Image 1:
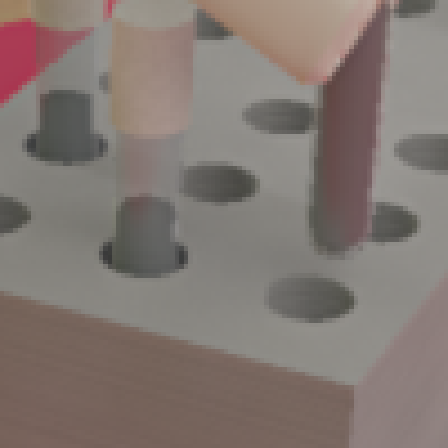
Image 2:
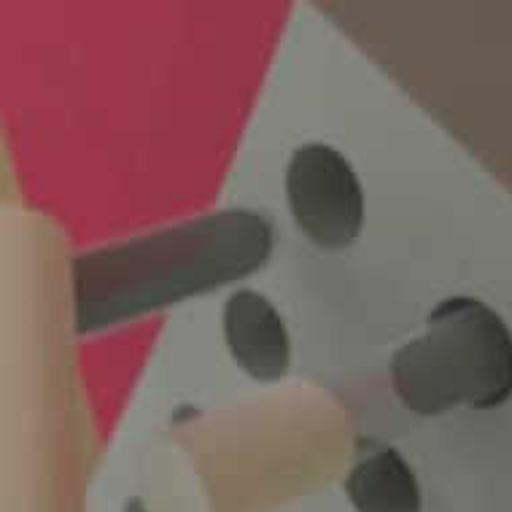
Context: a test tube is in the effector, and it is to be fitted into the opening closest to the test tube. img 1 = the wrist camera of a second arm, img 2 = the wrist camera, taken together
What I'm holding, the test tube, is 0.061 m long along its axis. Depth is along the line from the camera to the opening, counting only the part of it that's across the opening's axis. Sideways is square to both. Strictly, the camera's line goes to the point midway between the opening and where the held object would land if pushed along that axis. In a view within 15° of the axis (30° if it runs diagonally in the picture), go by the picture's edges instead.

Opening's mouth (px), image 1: [309, 298]
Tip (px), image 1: [334, 255]
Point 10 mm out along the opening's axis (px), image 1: [315, 228]
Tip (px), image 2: [271, 230]
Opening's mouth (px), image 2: [323, 197]
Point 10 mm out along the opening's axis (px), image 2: [247, 223]
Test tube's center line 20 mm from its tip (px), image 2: [105, 286]
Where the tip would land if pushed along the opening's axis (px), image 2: [302, 219]
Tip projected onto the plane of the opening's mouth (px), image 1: [331, 285]
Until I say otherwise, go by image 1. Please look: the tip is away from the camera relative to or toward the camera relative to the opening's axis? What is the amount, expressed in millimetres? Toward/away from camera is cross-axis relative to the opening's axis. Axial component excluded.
Away, 3.9 mm
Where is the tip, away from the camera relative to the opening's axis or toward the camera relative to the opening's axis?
Away
